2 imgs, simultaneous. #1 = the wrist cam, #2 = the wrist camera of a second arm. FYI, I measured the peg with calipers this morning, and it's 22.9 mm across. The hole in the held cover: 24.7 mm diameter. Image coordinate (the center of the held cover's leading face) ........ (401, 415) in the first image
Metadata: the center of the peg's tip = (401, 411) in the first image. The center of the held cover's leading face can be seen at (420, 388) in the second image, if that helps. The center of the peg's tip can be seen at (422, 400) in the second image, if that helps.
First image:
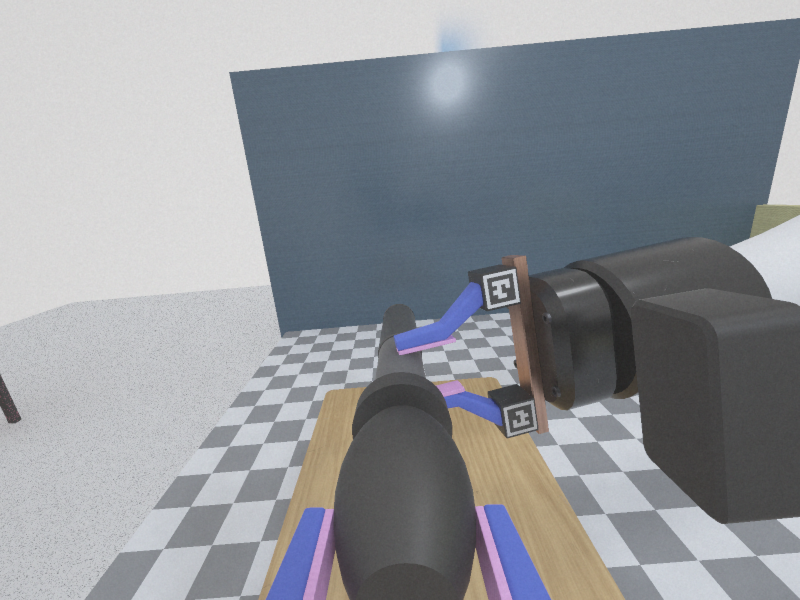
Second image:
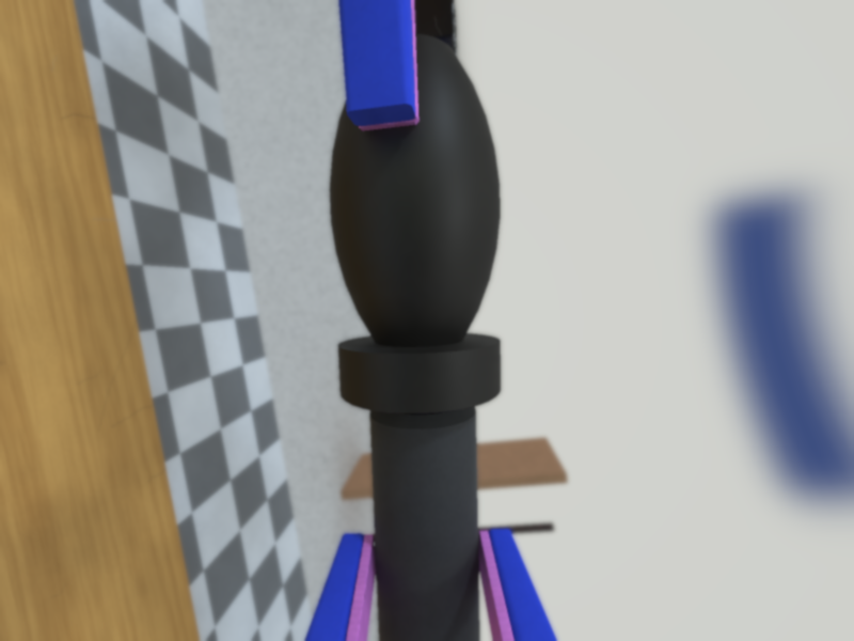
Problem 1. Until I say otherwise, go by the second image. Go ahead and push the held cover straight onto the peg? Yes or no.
Yes. It's lined up and straight, so push it straight on.
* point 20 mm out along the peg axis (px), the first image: (402, 442)
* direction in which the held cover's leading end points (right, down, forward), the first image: [0.01, -0.18, 0.98]
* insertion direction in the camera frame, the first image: [0.01, -0.18, 0.98]
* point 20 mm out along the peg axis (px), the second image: (419, 307)
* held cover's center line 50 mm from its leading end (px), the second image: (413, 148)
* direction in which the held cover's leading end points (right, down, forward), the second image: [0.03, 1.00, 0.08]
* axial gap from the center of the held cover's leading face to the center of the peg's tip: 2.6 mm
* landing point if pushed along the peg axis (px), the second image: (420, 400)
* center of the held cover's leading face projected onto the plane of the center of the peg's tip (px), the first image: (401, 411)
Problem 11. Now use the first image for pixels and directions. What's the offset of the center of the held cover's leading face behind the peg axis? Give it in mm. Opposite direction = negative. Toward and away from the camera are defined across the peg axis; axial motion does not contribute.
0.3
